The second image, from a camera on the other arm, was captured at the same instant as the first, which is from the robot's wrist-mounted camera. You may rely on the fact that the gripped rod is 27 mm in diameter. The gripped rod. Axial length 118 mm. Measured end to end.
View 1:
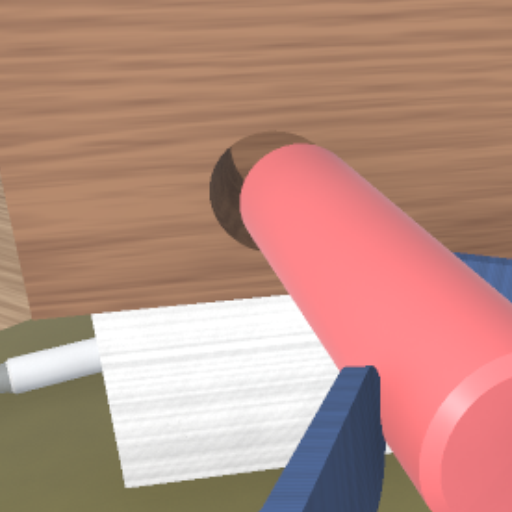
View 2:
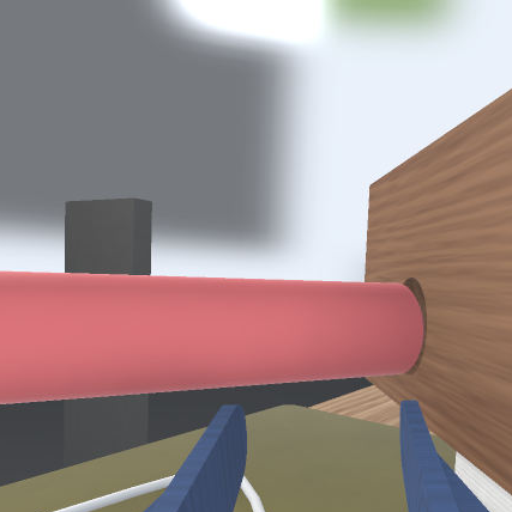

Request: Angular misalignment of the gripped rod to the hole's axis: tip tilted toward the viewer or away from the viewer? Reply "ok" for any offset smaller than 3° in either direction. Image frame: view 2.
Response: Away
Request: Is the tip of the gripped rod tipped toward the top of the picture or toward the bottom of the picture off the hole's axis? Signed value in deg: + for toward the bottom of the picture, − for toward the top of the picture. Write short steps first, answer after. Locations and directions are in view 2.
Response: Tip at (400, 328)
50 mm back along its center line: (235, 332)
If it were straight, that would be at (228, 323)
The difference has a component of 8.4 px toward the bottom of the picture
At about 3.8 px/mm, that's 8.4 / 3.8 = 2.2 mm
Its rear end leans asin(2.2 / 50) = 3° that way, so its tip points toward the top of the picture
=> -3
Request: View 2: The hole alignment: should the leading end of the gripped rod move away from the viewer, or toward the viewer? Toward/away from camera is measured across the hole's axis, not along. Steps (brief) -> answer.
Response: View 2: tip at (400, 328), hole at (408, 326)
View 1: tip at (297, 198), hole at (276, 193)
Let g be the gap along the axis, d the offset away from view 2's camera, and s the offset downward in view 2
s ≈ 0.7 mm
In view 2 it looks 2.2 mm out along the axis: 0.94 g + 0.33 d = 2.2
In view 1 it looks 4.9 mm across the axis (right is positive): -0.92 d + 0.4 s = 4.9
Solving: g = 4.1 mm, d = -5.0 mm
=> Away
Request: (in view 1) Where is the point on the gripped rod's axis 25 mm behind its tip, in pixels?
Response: (326, 230)
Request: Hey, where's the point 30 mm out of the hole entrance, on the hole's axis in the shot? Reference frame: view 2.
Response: (312, 323)
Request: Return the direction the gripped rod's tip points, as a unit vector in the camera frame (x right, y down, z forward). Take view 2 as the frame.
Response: [0.87, -0.01, 0.48]
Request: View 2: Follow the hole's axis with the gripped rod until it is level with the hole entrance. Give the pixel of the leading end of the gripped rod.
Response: (414, 329)
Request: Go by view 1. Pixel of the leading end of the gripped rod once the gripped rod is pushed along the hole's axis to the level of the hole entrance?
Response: (298, 193)
